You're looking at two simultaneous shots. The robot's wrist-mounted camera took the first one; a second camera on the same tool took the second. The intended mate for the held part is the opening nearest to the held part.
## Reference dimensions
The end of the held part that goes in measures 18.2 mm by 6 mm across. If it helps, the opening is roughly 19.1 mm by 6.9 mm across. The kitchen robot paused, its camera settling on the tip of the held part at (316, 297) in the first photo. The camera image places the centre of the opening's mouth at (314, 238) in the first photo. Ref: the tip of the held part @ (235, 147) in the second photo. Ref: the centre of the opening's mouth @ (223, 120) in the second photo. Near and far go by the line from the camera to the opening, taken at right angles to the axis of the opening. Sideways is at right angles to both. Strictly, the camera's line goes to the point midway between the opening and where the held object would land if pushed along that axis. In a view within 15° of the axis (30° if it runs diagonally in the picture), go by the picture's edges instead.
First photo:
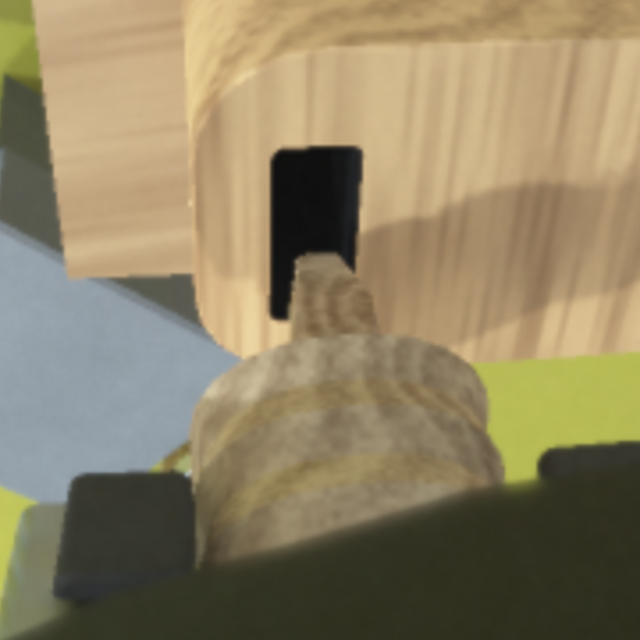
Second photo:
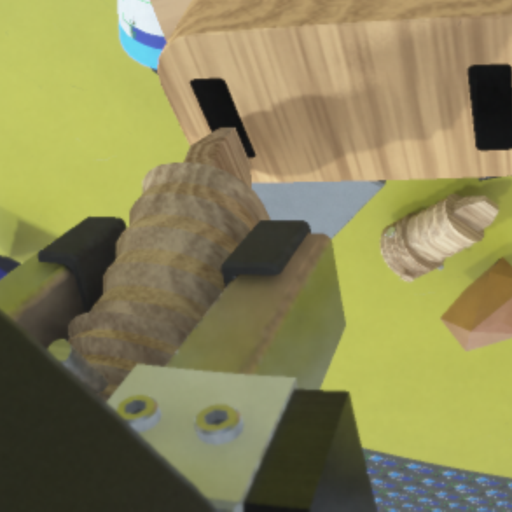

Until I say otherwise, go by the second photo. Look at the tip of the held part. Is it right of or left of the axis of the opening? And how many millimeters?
Right, 3.7 mm

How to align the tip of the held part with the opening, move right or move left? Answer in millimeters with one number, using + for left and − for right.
3.7

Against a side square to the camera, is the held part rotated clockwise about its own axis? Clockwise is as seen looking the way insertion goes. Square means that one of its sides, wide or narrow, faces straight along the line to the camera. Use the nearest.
No

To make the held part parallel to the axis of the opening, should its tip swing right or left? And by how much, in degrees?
Left, 1 deg

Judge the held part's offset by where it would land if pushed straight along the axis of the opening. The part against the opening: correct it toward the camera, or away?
toward the camera

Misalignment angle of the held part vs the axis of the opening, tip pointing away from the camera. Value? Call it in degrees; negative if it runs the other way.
1
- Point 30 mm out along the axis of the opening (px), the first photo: (357, 564)
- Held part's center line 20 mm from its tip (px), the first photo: (343, 496)
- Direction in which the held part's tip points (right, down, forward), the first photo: [-0.05, -0.65, 0.76]
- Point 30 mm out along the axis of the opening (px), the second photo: (172, 264)
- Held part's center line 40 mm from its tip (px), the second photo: (171, 345)
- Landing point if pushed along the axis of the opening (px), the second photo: (236, 145)
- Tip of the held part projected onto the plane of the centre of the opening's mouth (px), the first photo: (315, 292)
